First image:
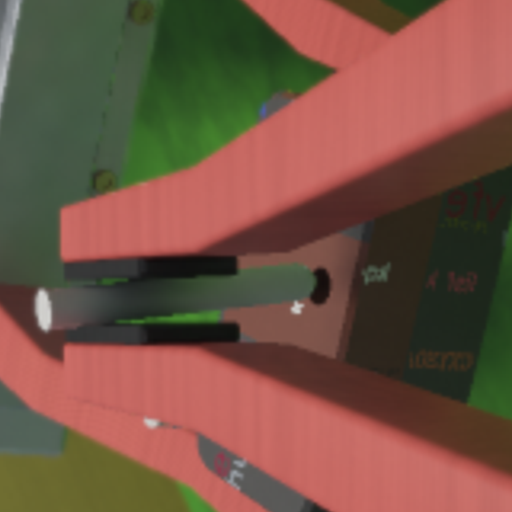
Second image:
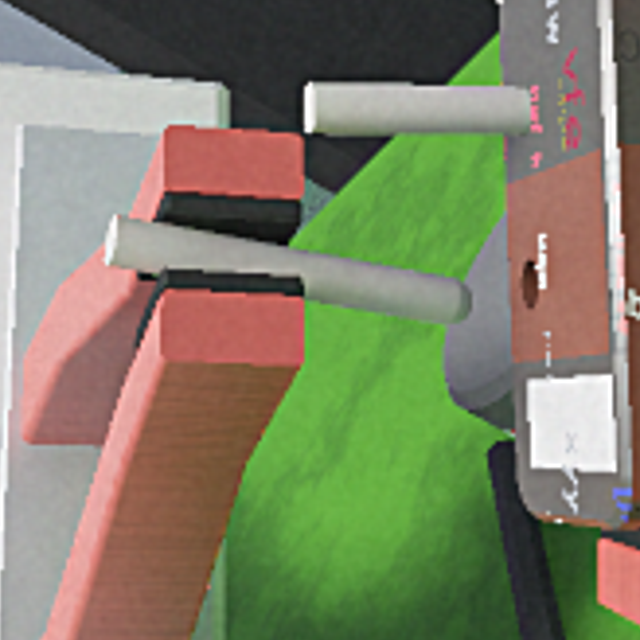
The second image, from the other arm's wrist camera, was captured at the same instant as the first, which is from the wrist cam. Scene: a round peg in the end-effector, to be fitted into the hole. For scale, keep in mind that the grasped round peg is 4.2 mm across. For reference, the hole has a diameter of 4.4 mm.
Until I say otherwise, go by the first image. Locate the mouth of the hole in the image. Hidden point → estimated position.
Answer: (319, 286)
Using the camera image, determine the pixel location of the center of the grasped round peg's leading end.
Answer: (312, 280)
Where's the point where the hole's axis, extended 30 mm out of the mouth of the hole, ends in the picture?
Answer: (86, 268)
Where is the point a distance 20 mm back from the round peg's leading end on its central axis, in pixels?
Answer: (146, 298)
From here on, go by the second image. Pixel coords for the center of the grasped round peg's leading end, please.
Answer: (470, 305)
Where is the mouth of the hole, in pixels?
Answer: (530, 284)
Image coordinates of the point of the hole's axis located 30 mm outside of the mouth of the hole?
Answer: (179, 291)
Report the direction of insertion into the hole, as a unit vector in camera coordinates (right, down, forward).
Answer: [0.93, -0.01, 0.36]
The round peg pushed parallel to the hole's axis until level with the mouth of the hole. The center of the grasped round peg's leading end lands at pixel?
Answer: (515, 304)
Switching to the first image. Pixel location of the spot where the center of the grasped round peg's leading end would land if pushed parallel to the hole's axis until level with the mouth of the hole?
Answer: (342, 282)
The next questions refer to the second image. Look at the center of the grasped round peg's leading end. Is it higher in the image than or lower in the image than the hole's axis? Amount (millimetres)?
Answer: 2 mm lower
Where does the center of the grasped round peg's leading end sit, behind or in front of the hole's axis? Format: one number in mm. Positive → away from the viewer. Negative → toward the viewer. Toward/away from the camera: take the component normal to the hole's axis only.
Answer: 4
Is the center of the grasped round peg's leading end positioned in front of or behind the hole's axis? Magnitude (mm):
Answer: 4 mm behind
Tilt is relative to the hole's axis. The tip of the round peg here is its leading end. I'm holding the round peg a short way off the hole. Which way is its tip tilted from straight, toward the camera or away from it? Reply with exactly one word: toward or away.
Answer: away
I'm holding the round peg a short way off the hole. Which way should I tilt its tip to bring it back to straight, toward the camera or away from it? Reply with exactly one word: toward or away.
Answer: toward
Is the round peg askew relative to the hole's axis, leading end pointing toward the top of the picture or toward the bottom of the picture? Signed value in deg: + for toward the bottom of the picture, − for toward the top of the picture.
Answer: 11.0
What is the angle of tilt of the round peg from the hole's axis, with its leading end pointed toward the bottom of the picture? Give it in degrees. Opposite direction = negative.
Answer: 11.0
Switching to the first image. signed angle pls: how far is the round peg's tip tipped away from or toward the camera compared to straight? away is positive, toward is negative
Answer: -6.3°
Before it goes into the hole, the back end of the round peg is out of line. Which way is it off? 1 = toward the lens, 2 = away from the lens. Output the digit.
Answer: 2
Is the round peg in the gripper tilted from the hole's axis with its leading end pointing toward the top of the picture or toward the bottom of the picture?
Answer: up
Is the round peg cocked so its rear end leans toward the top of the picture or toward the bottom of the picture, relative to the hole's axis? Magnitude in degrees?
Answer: 9.7 degrees down
